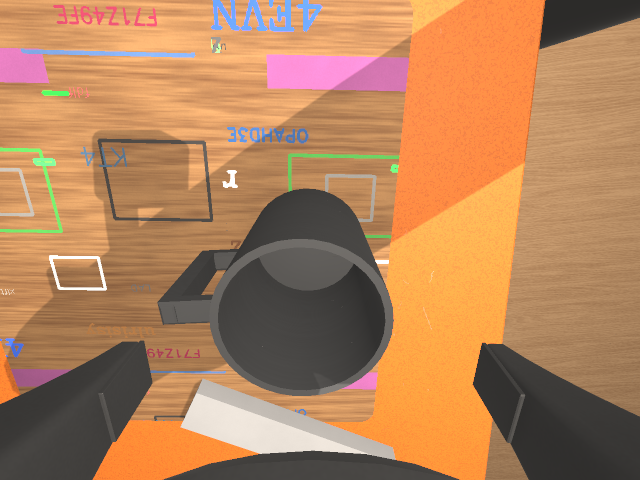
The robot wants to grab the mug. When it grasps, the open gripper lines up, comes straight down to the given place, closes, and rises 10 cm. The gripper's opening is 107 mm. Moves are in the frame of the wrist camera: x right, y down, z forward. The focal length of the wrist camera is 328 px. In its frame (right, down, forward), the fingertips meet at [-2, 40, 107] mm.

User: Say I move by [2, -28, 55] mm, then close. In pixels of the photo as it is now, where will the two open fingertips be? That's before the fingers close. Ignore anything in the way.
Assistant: [211, 262] and [428, 264]

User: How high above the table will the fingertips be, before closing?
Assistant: 65 mm

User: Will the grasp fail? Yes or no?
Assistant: No

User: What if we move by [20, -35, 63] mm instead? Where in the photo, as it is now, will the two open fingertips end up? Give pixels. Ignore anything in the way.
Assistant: [251, 248] and [457, 250]

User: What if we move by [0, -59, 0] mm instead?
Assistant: [149, 178] and [476, 183]

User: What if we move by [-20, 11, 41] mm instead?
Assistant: [152, 352] and [390, 354]

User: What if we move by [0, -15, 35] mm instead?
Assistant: [190, 298] and [438, 300]

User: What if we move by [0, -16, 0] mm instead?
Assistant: [149, 312] and [476, 314]

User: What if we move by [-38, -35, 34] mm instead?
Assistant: [102, 251] and [351, 253]

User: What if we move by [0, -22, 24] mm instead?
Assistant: [180, 283] and [447, 286]
